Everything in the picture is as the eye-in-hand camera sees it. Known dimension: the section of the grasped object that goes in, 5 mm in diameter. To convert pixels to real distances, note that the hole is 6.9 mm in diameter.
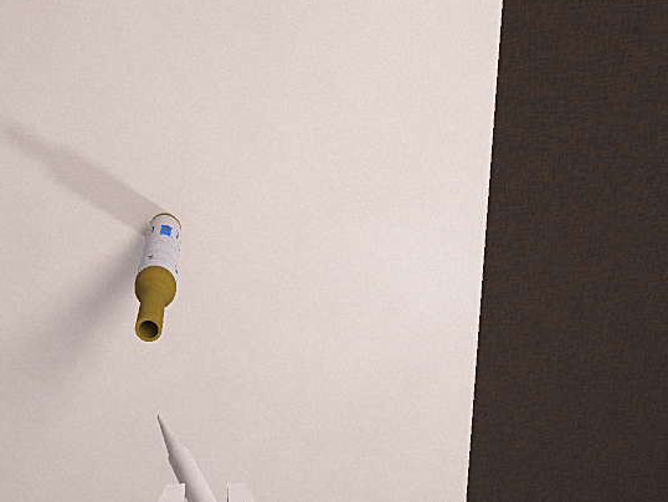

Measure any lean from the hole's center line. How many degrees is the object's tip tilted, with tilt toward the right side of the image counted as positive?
-14°
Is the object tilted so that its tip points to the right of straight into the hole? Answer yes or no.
no
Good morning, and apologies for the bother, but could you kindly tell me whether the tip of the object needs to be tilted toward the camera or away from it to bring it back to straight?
Toward
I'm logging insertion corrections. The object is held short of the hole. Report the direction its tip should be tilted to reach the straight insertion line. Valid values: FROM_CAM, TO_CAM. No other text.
TO_CAM
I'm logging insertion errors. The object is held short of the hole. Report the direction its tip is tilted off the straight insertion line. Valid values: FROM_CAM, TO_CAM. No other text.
FROM_CAM
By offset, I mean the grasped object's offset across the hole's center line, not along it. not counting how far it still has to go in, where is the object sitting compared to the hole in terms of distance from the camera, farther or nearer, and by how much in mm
farther, 10.0 mm
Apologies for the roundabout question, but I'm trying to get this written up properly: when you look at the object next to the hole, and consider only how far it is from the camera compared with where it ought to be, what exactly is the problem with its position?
It's too far from the camera
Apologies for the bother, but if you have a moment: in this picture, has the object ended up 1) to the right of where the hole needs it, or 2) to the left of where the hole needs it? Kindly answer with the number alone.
1
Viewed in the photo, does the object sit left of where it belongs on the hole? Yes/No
No
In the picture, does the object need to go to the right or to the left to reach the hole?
It needs to go to the left.
